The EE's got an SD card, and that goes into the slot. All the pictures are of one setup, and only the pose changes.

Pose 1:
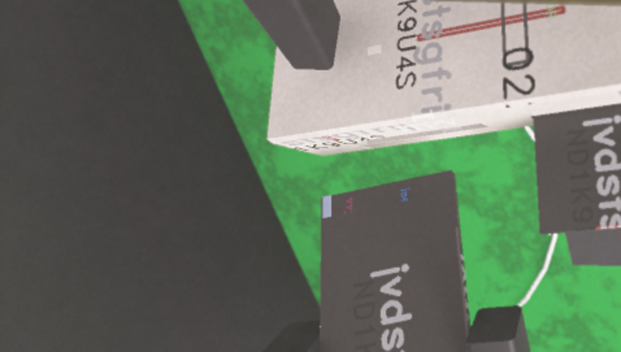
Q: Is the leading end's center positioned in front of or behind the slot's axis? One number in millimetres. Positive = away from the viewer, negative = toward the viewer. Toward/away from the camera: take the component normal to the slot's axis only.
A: 3.8
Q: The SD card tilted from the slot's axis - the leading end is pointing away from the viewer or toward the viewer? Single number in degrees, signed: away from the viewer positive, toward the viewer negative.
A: 10
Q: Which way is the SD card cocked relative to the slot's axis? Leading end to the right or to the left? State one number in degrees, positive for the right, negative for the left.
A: -4
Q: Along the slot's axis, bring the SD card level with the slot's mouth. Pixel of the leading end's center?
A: (389, 139)
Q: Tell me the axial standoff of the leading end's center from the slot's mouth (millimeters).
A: 8.3

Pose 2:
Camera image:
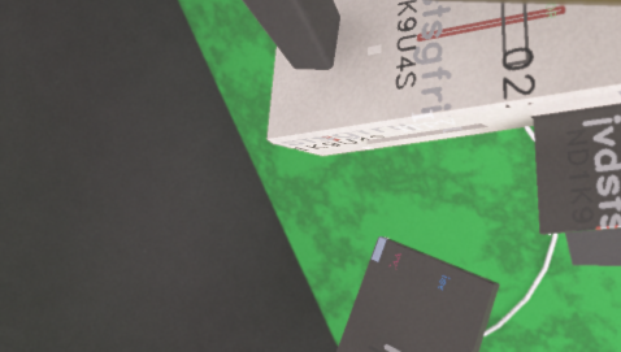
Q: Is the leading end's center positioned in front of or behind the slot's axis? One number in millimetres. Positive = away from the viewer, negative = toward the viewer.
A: -1.8
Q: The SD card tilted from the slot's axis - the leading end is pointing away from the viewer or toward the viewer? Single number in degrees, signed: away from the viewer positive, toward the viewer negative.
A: -11
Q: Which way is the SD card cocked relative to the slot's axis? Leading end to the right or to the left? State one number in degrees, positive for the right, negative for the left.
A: 19
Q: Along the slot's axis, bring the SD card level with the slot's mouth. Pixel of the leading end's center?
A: (437, 131)
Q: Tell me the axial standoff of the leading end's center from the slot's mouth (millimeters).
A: 21.6

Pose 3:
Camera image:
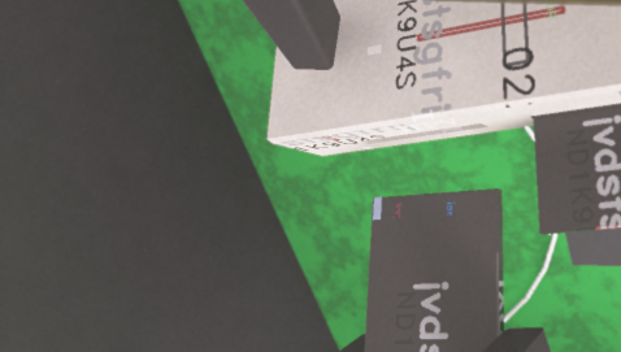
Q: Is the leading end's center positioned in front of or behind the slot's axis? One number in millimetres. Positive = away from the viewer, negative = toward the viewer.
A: 0.5
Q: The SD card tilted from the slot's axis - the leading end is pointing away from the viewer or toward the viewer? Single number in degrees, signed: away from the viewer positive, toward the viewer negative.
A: -2
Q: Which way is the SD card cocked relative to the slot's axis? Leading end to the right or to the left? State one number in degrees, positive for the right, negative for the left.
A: 1
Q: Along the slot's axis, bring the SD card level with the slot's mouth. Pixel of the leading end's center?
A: (436, 134)
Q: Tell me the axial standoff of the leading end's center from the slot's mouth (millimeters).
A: 10.6

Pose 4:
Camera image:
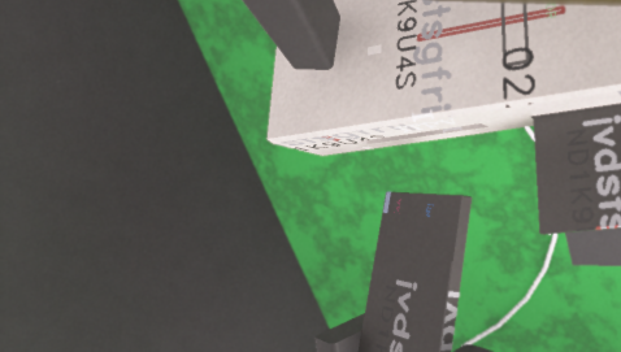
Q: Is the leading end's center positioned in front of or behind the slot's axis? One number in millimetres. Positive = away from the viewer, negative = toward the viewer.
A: 1.9
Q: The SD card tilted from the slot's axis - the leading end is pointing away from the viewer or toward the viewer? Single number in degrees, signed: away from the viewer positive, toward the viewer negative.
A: -5
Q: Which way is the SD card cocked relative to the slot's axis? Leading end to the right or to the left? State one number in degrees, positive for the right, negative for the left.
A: 8
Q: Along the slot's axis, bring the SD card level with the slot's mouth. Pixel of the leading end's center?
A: (426, 136)
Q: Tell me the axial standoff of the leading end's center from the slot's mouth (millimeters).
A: 10.3

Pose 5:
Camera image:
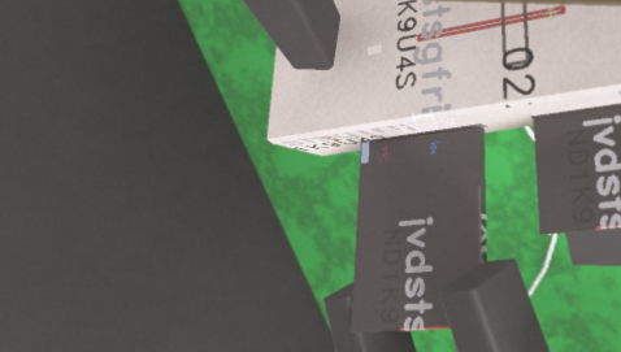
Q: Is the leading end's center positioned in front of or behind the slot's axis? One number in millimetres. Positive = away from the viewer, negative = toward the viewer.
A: -0.1
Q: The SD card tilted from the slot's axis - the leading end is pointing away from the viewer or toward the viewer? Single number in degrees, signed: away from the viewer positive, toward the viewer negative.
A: 0
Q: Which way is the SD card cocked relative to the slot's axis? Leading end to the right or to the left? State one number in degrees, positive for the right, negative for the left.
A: 0
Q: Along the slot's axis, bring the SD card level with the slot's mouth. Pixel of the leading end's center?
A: (421, 134)
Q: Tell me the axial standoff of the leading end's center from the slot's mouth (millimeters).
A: 0.2

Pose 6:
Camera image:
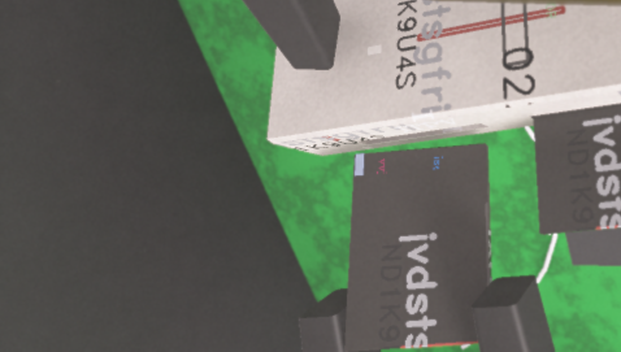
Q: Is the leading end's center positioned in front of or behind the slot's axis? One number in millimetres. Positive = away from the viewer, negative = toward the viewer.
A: -0.1
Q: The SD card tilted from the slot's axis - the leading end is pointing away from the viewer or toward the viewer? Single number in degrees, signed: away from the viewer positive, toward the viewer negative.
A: 0
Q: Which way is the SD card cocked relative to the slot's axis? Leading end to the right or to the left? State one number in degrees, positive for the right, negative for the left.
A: 0
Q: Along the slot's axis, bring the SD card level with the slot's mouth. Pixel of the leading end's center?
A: (421, 134)
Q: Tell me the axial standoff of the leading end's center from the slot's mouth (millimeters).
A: 2.8

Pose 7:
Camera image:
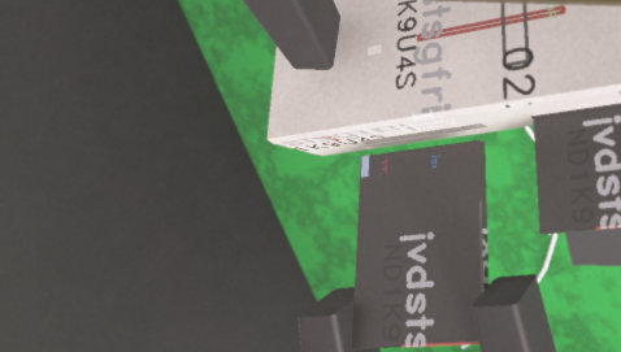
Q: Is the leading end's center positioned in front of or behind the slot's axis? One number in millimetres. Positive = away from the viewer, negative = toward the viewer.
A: 0.0
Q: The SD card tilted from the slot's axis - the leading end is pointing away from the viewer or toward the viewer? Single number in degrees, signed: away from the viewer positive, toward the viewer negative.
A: 0
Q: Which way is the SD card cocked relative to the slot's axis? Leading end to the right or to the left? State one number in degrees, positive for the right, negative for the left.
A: 0
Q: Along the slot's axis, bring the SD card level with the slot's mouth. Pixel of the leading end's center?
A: (421, 134)
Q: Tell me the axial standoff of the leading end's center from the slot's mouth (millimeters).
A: 2.7
